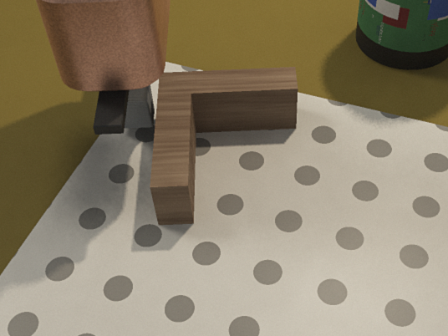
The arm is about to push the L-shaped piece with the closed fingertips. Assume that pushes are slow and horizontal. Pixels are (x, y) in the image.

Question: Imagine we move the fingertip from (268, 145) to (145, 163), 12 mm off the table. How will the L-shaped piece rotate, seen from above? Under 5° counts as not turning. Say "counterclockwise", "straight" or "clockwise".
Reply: clockwise
